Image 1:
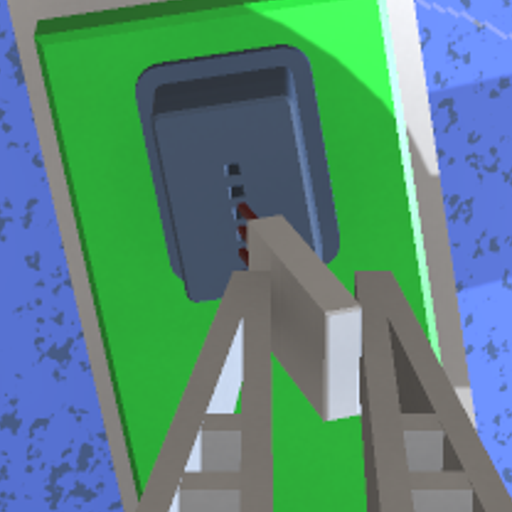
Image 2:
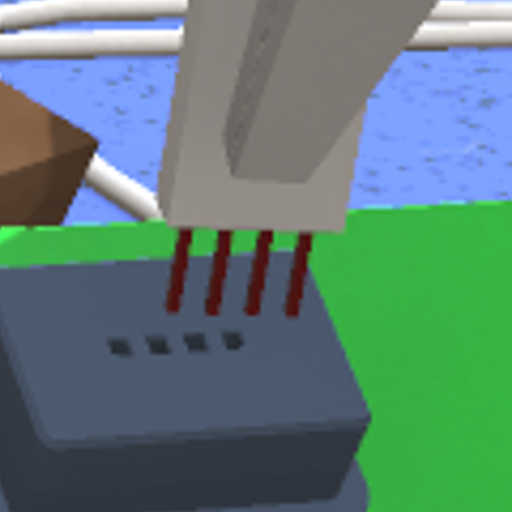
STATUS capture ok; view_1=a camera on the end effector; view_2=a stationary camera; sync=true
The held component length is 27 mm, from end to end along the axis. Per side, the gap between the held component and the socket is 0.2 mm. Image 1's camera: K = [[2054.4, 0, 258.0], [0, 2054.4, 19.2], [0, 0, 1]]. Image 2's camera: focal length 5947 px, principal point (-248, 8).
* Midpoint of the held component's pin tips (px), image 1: (241, 239)
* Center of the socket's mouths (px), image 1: (238, 202)
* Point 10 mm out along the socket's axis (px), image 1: (237, 250)
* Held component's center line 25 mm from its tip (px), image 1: (334, 353)
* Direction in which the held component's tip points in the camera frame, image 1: [-0.34, -0.32, 0.88]
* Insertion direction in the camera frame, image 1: [0.00, -0.39, 0.92]
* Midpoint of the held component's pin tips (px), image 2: (231, 312)
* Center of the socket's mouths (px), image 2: (177, 343)
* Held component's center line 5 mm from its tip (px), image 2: (244, 241)
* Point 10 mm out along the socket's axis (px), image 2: (220, 236)
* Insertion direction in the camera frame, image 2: [-0.21, 0.69, 0.70]
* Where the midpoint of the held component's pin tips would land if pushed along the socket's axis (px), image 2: (219, 342)
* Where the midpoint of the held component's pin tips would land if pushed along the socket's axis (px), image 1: (241, 226)
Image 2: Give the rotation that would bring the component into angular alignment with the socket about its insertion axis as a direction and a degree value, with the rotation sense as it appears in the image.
anticlockwise 9.4 deg
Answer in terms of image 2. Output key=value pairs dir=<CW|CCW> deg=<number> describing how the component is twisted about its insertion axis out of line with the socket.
dir=CW deg=9.4
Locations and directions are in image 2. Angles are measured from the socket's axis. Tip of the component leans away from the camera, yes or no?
No
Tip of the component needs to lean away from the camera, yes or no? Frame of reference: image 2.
Yes
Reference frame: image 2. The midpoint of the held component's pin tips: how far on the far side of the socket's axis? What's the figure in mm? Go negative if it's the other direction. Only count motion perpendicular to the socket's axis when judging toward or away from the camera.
1.5
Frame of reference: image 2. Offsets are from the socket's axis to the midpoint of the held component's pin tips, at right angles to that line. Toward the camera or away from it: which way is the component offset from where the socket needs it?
Away
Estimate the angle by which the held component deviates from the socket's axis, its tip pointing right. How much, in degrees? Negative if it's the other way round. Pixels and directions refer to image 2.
10.8
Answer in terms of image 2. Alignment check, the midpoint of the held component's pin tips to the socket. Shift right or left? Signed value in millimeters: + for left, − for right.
2.4
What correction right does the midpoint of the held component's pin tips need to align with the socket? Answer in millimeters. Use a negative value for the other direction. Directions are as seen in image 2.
-2.4
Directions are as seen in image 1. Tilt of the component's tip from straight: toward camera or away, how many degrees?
Away, 3.2°
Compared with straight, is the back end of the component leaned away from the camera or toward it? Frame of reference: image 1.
Toward the camera
